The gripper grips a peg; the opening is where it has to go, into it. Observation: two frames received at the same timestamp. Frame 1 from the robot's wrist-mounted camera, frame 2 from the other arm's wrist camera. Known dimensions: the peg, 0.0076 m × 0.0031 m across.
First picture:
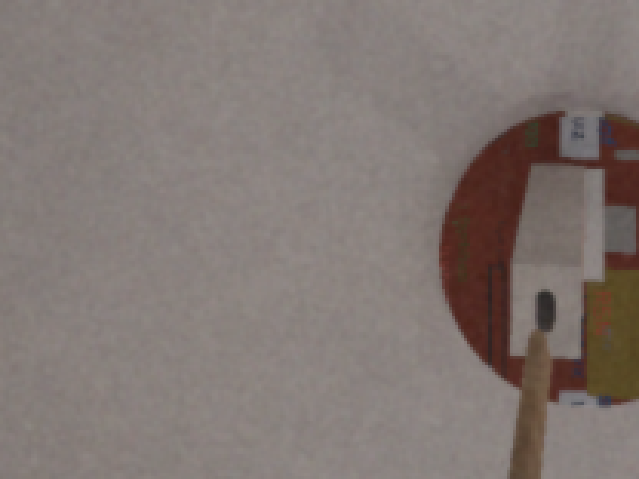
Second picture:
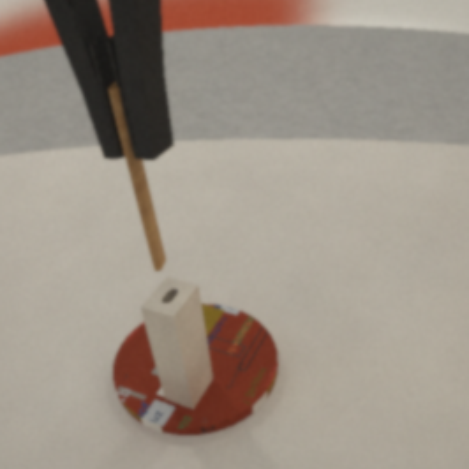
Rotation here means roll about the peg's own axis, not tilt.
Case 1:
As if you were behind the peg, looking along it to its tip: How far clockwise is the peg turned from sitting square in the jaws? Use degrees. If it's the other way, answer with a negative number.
-14

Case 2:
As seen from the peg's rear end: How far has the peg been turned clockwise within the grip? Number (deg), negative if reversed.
-14
